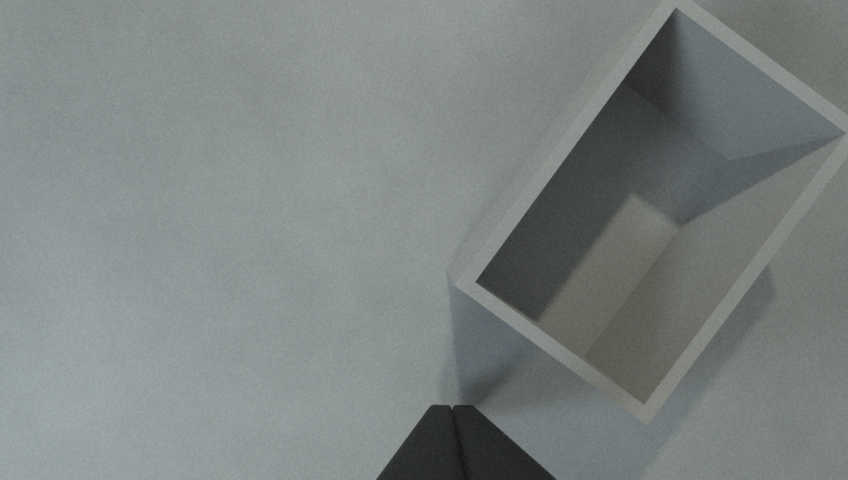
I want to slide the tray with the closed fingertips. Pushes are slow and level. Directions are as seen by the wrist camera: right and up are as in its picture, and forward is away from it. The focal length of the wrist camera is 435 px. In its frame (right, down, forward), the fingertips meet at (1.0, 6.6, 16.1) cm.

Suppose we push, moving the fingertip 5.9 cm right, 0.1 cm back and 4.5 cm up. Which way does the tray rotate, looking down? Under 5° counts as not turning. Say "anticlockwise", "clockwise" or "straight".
anticlockwise

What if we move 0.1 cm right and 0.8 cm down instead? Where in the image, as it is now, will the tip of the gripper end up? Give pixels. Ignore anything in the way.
(455, 438)
